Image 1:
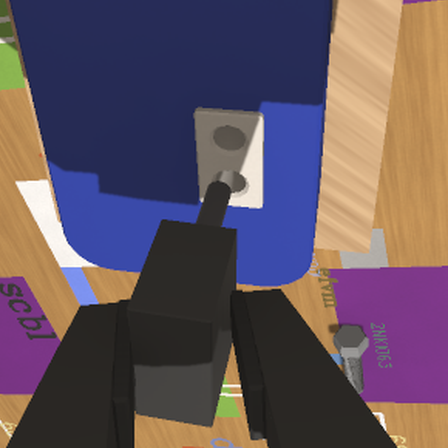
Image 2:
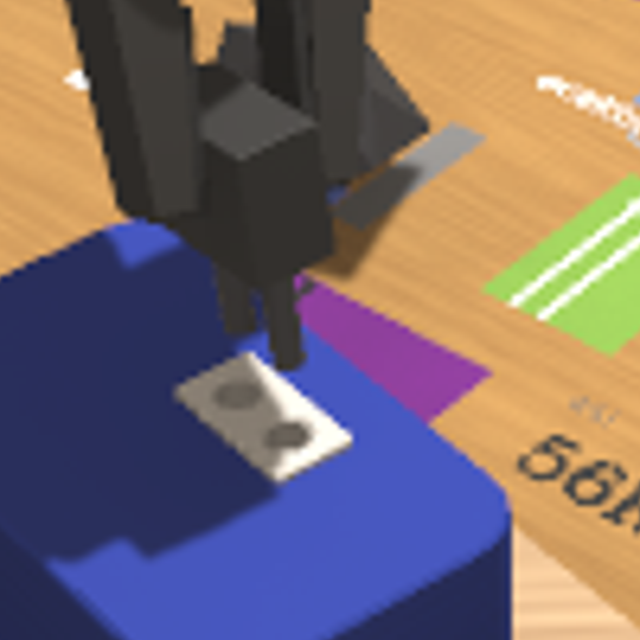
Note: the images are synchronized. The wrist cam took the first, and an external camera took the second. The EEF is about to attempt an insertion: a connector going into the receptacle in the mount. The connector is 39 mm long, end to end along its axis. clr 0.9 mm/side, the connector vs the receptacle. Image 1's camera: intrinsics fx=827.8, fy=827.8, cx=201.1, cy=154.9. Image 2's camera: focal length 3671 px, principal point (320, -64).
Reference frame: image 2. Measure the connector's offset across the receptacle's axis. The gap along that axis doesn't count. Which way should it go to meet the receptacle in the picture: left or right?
Left

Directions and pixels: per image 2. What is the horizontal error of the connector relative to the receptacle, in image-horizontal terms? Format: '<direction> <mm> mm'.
right 0.9 mm

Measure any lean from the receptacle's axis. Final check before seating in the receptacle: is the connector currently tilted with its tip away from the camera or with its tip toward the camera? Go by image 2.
It is tilted with its tip 5° toward the camera.

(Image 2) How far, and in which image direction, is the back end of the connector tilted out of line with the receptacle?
5° to the left

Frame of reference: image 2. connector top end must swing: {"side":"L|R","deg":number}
{"side":"R","deg":5}

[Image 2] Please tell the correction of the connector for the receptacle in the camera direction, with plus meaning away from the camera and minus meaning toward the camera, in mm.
+1.4 mm

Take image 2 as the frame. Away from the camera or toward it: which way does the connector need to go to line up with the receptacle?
away

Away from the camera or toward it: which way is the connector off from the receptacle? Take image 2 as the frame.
toward
